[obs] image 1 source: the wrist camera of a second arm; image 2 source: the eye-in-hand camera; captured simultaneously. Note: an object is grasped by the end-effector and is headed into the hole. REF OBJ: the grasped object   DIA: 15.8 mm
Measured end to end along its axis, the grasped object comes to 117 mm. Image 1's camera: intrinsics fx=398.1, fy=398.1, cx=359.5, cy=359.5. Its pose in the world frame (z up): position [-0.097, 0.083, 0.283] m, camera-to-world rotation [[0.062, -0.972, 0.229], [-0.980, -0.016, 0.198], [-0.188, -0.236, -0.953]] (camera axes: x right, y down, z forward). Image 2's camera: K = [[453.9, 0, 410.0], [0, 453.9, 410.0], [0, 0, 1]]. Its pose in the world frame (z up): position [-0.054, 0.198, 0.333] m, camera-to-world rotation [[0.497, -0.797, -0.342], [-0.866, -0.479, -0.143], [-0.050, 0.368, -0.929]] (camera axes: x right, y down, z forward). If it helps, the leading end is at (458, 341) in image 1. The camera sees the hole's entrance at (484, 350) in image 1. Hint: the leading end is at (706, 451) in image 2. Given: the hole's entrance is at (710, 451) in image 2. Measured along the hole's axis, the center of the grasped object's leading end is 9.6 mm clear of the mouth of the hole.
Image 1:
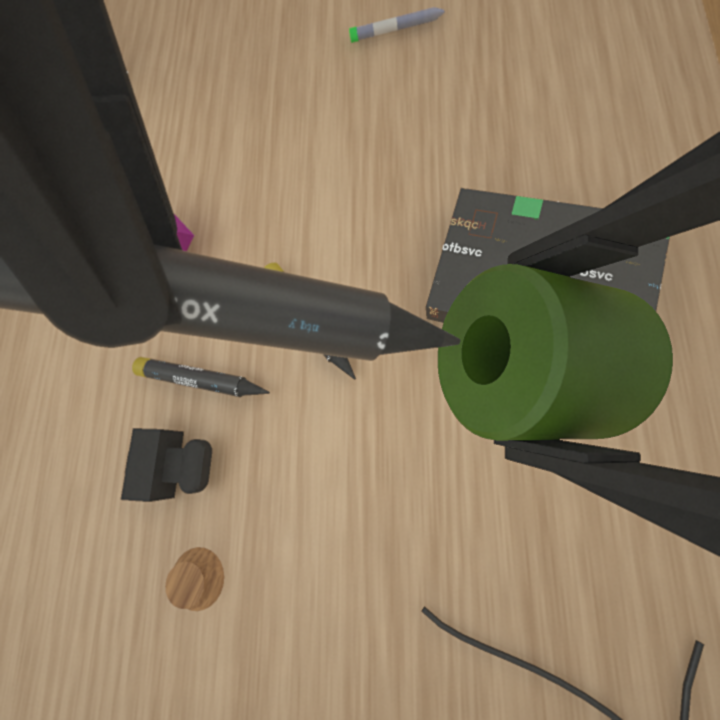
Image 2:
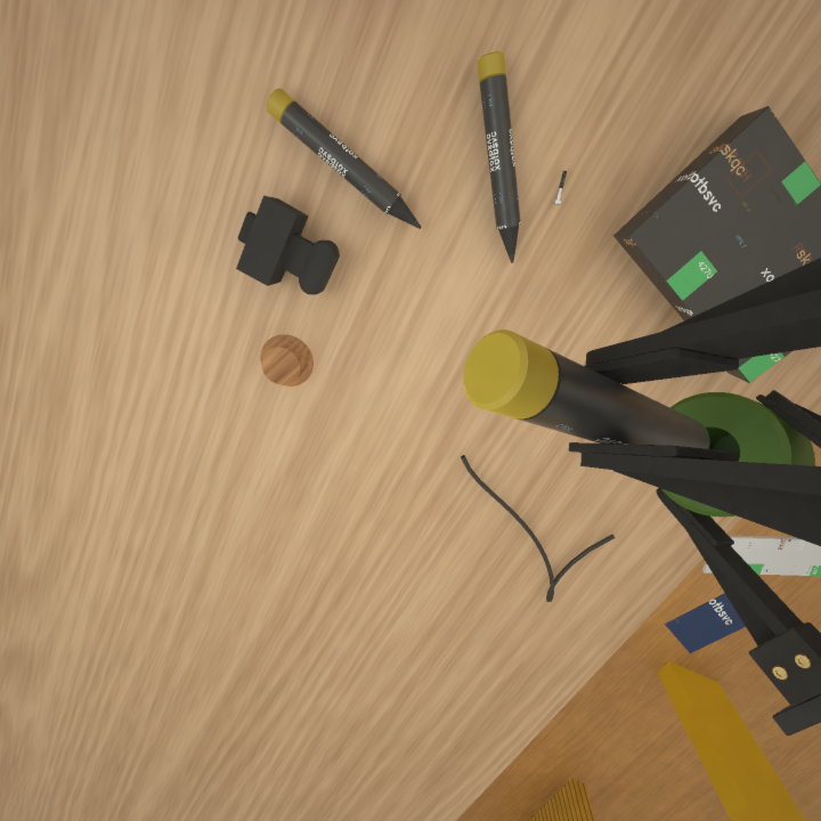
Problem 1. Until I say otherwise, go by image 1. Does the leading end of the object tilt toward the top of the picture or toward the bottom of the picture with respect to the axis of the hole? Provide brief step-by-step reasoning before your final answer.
Leading end at (458, 341)
50 mm back along its center line: (255, 305)
If it were straight, that would be at (255, 317)
The difference has a component of 12.0 px toward the top of the picture
At about 4.97 px/mm, that's 12.0 / 4.97 = 2.4 mm
Its tail end leans asin(2.4 / 50) = 3° that way, so its leading end points toward the bottom of the picture
=> Down
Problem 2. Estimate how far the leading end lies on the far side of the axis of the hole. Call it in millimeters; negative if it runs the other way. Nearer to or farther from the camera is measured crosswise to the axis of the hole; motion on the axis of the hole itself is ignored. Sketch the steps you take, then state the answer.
Image 1: leading end at (458, 341), hole at (484, 350)
Image 2: leading end at (706, 451), hole at (710, 451)
Let g be the gap along the axis, d the offset away from image 1's camera, and s the offset downward in image 1
s ≈ -1.4 mm
In image 1 it looks 6.4 mm out along the axis: 0.75 g + 0.66 d + 0.01 s = 6.4
In image 2 it looks -0.1 mm across the axis (down is positive): -0.73 d + 0.69 s = -0.1
Solving: g = 9.6 mm, d = -1.2 mm
=> -1.2
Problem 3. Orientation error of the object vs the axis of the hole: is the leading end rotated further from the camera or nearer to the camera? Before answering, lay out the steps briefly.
Leading end at (458, 341)
50 mm back along its center line: (255, 305)
If it were straight, that would be at (255, 317)
The difference has a component of 2.8 px further from the camera
At about 0.84 px/mm, that's 2.8 / 0.84 = 3.3 mm
Its tail end leans asin(3.3 / 50) = 4° that way, so its leading end points nearer to the camera
=> Nearer
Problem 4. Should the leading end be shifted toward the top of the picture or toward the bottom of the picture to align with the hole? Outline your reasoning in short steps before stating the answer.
Leading end at (458, 341), hole at (484, 350)
Gap along the axis ≈ 9.6 mm
Pushed straight in, it lands at (488, 345)
Its miss has a component of 5.4 px toward the top of the picture
Scale that way ≈ 3.82 px/mm
Offset = 5.4 / 3.82 = 1.4 mm
=> Down
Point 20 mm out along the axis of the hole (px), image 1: (420, 342)
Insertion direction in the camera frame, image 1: [0.91, 0.08, 0.42]
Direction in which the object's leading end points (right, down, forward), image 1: [0.92, 0.13, 0.36]
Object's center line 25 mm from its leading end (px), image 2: (678, 440)
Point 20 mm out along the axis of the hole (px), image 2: (689, 448)
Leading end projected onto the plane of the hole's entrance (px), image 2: (716, 452)
